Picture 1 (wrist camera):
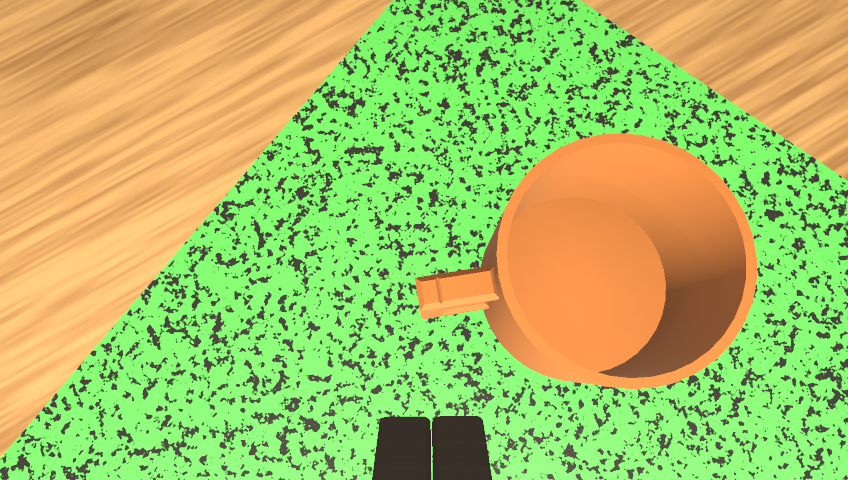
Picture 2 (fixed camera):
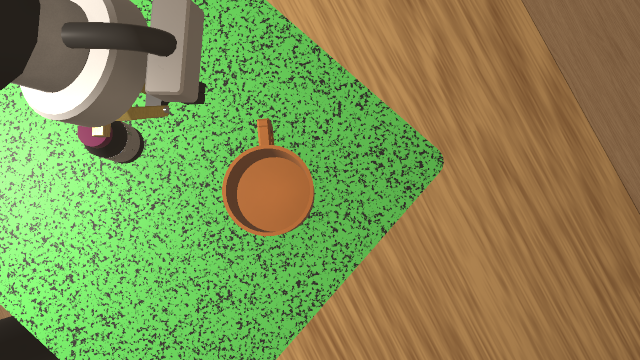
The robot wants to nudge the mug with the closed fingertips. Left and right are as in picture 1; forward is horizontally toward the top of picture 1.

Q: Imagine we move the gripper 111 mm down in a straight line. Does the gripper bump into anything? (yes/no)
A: no
